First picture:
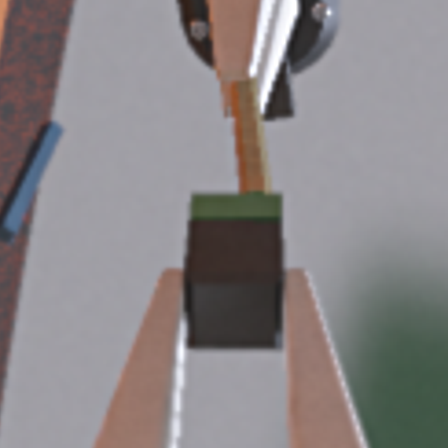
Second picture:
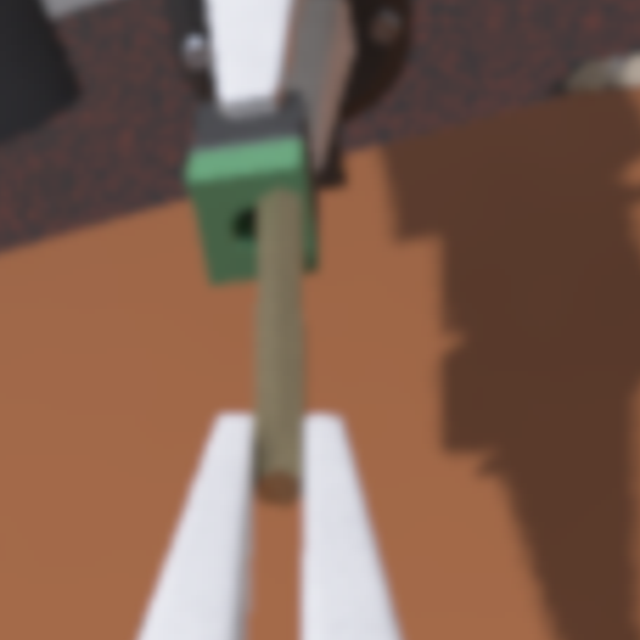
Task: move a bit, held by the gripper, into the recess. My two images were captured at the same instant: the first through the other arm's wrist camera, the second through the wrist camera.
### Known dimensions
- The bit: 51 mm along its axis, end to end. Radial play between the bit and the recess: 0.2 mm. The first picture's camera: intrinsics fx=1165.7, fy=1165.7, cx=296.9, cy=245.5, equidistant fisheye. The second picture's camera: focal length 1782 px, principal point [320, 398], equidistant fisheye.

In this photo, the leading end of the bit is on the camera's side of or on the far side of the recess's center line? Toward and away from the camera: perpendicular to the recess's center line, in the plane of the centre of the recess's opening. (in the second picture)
Camera's side
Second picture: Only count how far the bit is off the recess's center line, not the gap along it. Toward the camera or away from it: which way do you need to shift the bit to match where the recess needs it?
Away
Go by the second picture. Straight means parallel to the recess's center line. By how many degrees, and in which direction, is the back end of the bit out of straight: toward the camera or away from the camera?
3°, away from the camera
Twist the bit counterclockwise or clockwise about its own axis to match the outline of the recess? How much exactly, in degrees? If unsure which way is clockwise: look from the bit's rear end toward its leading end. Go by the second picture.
Hard to tell from this view: probably between 18° clockwise and 11° counterclockwise. I'd look again from closer, or from another side.
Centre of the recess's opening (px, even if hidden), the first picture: [236, 229]
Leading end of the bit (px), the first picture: [257, 202]
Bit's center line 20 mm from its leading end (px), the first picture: [250, 145]
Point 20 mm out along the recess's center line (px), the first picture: [238, 171]
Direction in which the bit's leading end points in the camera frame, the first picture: [0.09, 0.52, -0.85]
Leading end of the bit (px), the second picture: [281, 206]
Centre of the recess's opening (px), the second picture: [254, 227]
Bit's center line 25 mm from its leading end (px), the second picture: [280, 327]
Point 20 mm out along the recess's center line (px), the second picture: [248, 313]
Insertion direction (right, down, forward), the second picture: [0.00, -0.54, 0.84]
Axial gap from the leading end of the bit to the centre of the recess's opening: 2.0 mm
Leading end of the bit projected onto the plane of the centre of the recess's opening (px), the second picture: [281, 198]
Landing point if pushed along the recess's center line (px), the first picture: [257, 209]
